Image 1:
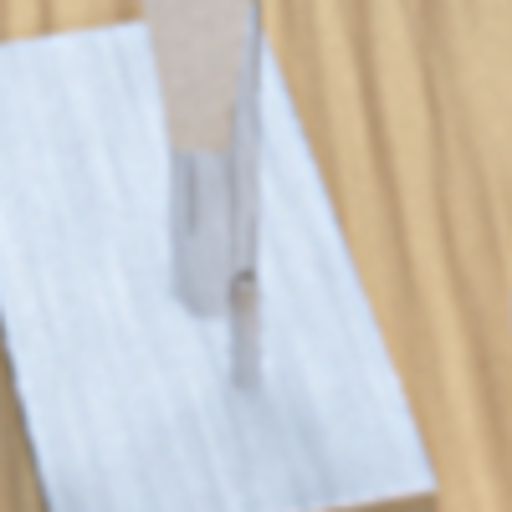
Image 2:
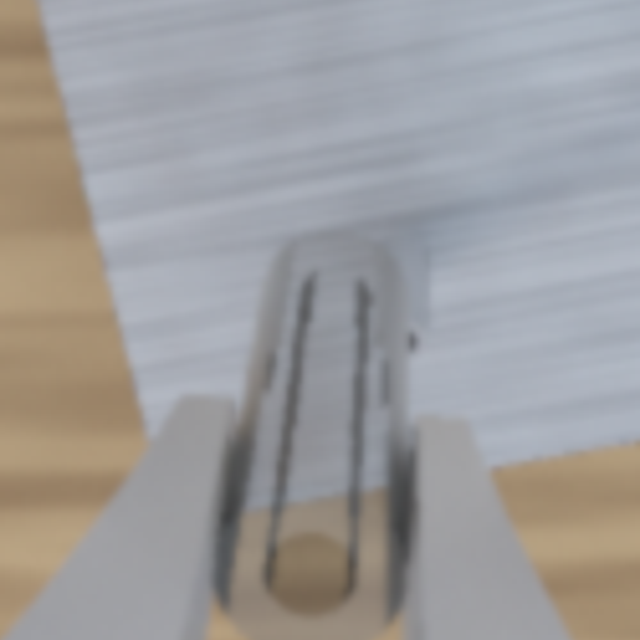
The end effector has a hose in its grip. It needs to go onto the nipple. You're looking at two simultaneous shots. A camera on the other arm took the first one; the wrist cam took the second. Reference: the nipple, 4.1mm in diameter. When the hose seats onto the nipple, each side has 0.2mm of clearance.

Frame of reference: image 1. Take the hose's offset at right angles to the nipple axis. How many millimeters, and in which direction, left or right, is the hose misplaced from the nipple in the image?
3.5 mm, left
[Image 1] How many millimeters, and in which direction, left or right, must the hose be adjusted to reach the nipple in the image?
3.5 mm, right
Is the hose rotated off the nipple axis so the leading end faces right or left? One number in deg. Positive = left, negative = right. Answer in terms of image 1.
0
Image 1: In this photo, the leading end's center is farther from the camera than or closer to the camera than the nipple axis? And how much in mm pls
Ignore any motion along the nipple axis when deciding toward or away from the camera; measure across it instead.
closer, 4.3 mm
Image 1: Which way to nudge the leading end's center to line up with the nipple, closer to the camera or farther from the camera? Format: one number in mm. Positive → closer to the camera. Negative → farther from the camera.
-4.3
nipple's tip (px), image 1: (245, 276)
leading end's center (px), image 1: (214, 290)
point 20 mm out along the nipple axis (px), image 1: (246, 147)
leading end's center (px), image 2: (334, 299)
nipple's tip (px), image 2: (400, 341)
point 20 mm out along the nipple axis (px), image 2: (399, 458)
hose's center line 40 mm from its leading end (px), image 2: (311, 564)
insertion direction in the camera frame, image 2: [-0.04, -0.38, 0.92]
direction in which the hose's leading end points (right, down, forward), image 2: [-0.04, -0.38, 0.92]
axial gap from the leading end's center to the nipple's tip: 2.3 mm
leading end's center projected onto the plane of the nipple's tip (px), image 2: (335, 287)
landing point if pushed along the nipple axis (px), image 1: (214, 304)
